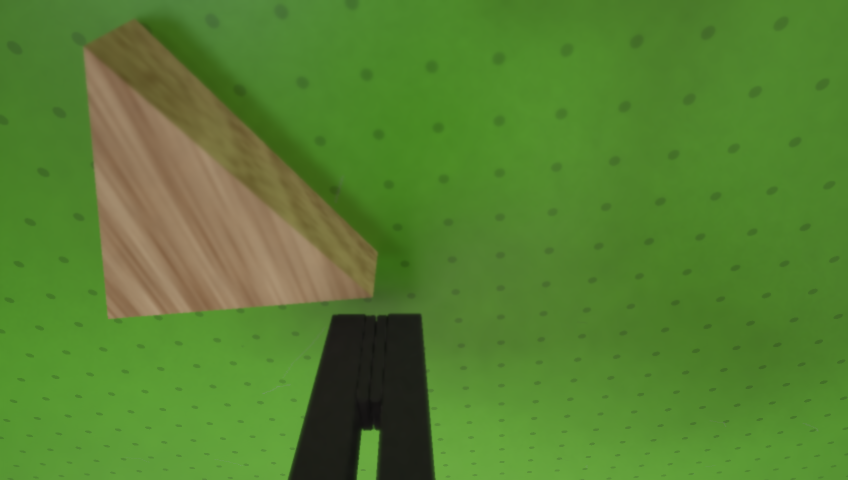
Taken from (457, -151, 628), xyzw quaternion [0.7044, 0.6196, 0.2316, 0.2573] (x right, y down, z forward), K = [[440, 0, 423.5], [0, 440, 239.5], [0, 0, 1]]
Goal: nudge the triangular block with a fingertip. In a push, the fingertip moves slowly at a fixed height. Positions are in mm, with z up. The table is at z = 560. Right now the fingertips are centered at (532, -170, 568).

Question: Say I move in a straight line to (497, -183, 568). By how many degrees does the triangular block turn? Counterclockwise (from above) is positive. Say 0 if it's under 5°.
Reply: 30
